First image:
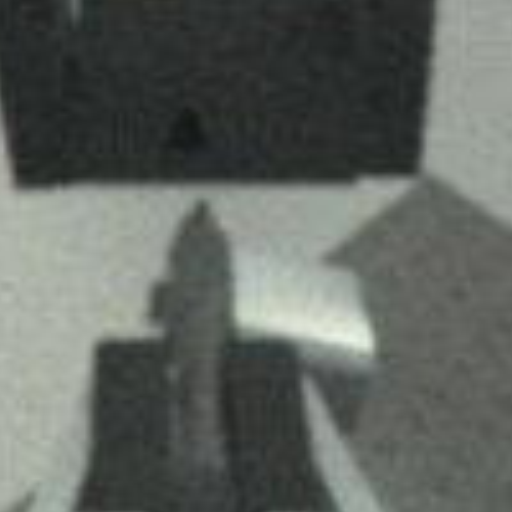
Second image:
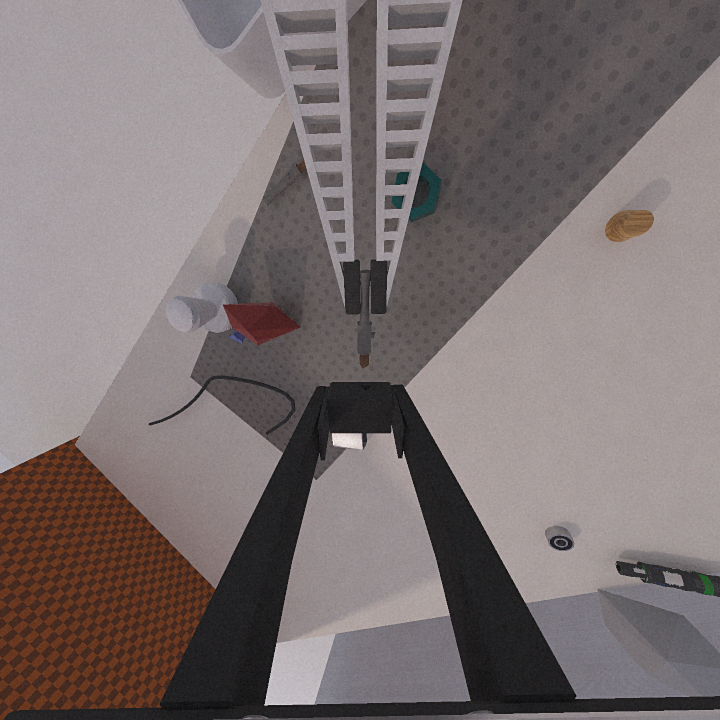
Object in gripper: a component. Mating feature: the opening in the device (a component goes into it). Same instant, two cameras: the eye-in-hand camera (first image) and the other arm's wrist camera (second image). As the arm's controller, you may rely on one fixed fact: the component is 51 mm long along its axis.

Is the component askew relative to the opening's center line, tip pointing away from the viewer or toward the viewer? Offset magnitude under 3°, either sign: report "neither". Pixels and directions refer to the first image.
neither

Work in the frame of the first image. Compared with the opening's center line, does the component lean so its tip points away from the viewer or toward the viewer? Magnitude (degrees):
1° away

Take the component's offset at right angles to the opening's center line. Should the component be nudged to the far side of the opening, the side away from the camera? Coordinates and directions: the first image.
No

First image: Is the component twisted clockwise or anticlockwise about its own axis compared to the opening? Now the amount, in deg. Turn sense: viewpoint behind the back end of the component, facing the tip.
Unclear from this view: probably between 17° clockwise and 13° anticlockwise. I'd look again from closer, or from another side.

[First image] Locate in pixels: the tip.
(199, 217)

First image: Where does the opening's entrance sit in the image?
(187, 137)

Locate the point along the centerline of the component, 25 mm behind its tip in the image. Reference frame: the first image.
(200, 339)

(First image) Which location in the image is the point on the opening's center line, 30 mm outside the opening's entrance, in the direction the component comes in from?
(196, 270)

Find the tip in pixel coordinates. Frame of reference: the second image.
(363, 366)

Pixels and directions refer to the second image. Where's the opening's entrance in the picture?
(365, 387)

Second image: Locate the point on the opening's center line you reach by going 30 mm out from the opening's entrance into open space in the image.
(365, 337)

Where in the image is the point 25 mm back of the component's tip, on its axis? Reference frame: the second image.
(364, 323)

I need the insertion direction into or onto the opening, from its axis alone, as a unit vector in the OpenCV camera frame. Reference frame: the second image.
[0.03, 0.88, 0.47]

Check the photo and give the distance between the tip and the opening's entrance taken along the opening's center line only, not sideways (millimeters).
11.3

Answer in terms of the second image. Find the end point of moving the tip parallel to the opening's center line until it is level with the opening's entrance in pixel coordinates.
(364, 383)

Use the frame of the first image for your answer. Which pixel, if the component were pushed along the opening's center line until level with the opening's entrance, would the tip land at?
(196, 170)

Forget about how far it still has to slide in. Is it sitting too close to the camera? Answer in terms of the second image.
No

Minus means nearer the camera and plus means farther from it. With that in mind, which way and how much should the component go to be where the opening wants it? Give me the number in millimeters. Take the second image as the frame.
-4.2 mm
